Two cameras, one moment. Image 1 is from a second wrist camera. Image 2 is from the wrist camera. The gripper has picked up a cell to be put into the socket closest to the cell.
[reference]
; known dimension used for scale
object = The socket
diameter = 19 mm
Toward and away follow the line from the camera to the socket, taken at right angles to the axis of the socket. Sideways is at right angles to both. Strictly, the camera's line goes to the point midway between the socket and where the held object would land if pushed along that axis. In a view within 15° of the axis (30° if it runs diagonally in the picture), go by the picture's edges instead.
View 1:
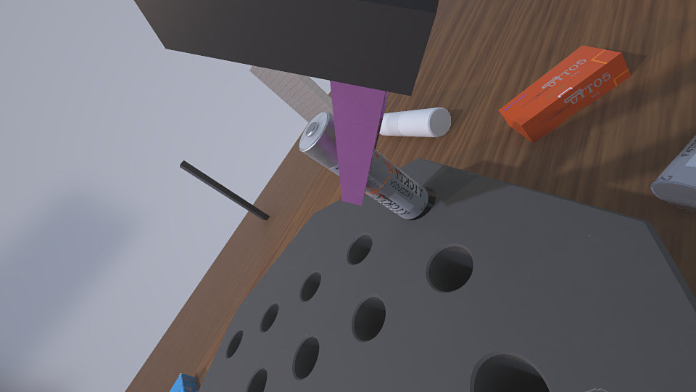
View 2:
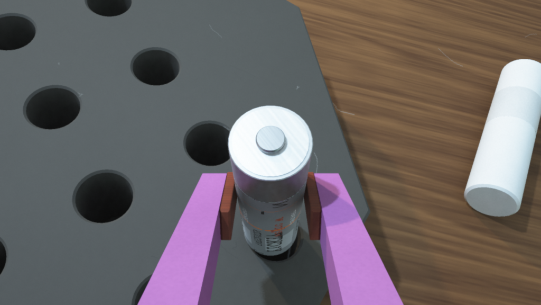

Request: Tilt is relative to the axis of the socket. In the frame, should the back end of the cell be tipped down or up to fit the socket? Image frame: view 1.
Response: up
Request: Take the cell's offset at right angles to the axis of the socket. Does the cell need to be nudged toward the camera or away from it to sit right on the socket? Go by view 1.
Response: Away from it
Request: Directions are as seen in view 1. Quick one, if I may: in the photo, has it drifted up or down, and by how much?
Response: Down, 1.8 mm
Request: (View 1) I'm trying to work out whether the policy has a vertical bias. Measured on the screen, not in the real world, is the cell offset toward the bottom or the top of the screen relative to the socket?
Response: Bottom
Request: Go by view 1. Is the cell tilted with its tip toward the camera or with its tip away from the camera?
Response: It's tilted 9° with its tip away from the camera.
